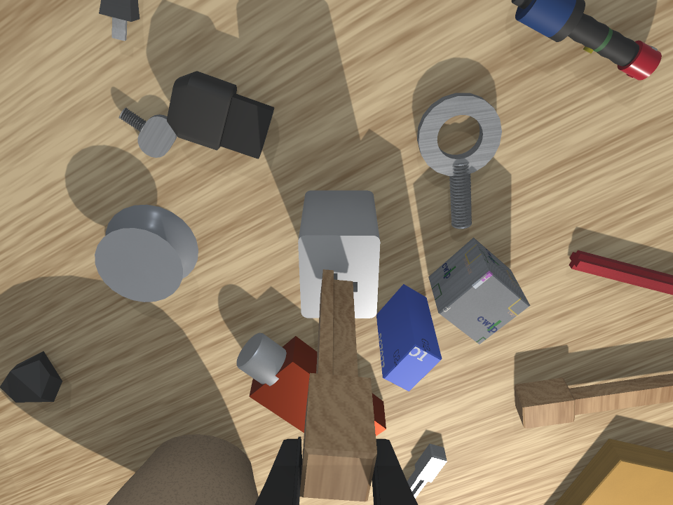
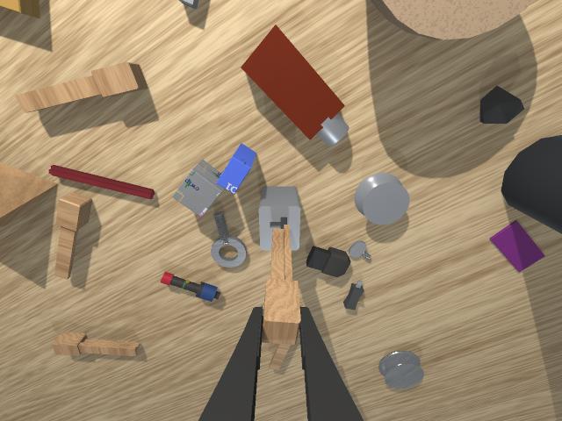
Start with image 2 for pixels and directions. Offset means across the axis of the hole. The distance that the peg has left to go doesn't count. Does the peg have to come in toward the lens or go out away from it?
in

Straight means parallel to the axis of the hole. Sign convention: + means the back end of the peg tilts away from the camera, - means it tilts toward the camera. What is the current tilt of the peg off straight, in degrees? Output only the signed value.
+2.4

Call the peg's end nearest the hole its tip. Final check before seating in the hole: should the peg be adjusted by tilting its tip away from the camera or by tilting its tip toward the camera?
It should be adjusted by tilting its tip 2.4° away from the camera.

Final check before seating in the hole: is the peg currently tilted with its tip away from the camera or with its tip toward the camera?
It is tilted with its tip 2.4° toward the camera.

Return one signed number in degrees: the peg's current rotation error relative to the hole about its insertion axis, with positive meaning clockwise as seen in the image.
5.9

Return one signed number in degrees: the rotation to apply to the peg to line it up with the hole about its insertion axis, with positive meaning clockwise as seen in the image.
-5.9

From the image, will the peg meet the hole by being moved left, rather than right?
Yes

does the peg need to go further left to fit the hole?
yes
